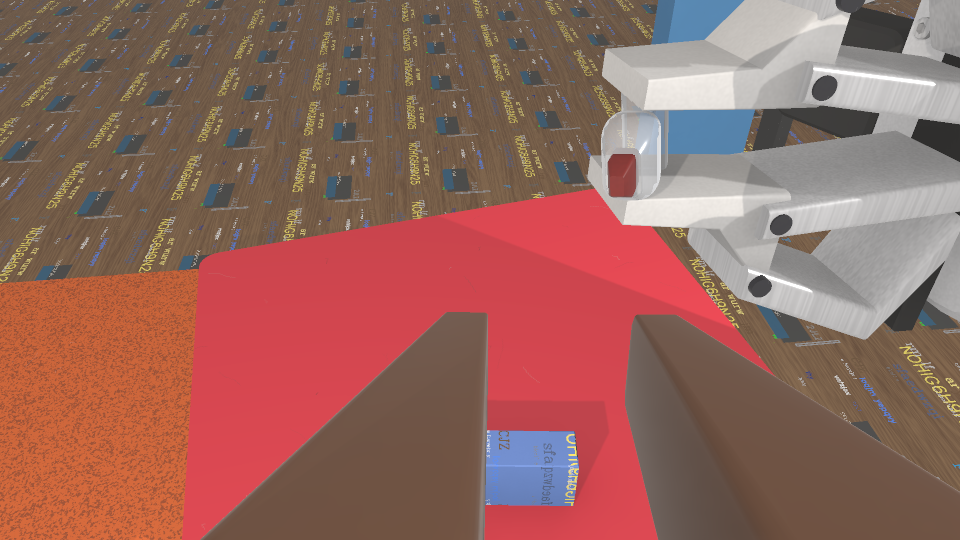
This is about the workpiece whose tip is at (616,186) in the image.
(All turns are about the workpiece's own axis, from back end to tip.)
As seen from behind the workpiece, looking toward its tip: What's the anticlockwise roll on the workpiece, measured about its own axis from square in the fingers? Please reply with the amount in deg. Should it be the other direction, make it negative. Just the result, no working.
-10

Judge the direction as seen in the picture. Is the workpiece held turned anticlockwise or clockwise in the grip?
anticlockwise

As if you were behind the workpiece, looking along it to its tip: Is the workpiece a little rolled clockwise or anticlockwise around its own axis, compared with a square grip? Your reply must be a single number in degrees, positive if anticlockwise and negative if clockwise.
-10

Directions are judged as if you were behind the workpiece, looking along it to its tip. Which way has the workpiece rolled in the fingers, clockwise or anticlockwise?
clockwise
